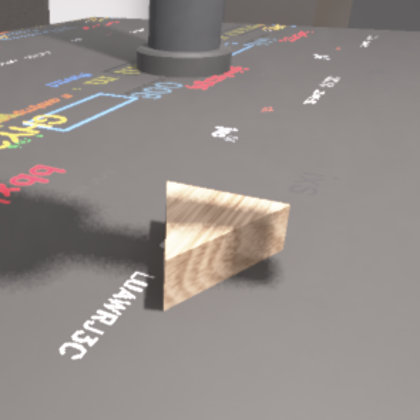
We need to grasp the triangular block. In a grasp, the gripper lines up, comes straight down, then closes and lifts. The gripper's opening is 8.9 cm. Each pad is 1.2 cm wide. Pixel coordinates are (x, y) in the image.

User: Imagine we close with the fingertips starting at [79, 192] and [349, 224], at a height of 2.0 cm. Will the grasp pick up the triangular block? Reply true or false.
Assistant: false
